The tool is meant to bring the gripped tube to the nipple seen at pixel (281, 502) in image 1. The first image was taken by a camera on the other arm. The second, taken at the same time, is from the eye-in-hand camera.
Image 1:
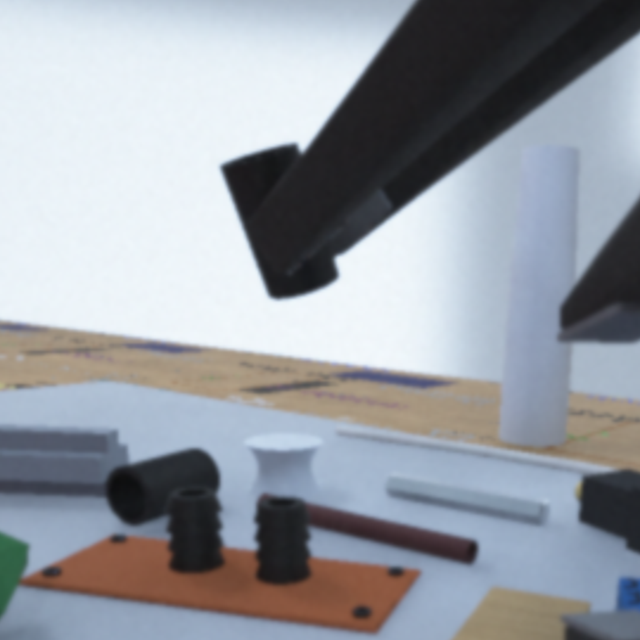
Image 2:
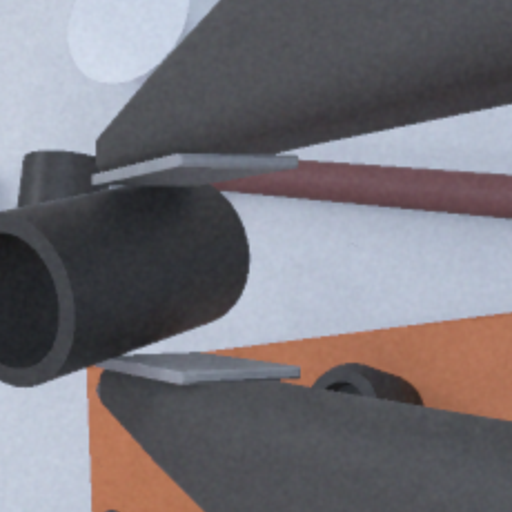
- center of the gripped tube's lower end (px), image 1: (304, 286)
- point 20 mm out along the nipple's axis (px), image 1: (279, 422)
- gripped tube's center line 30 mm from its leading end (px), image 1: (260, 159)
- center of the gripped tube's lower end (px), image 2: (185, 251)
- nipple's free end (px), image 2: (341, 403)
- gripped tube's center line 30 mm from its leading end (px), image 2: (14, 299)
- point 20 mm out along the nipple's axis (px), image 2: (290, 391)
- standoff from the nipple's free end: 51.9 mm
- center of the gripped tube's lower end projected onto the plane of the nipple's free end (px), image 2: (338, 315)
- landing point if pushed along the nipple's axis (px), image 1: (307, 488)

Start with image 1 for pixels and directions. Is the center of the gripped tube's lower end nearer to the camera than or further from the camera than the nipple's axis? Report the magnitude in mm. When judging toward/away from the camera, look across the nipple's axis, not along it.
further, 12.6 mm

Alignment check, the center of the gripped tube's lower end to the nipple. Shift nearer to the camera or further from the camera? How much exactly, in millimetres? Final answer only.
nearer, 12.6 mm

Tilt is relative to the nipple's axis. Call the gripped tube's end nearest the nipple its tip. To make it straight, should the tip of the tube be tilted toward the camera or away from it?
The tip should be tilted 13° toward the camera.

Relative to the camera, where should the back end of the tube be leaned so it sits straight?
Away from the camera

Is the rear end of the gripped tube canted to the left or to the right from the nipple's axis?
left

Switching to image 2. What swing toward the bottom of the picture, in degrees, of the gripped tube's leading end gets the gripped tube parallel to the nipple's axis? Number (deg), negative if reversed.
22

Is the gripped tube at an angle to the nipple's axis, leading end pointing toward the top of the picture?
yes
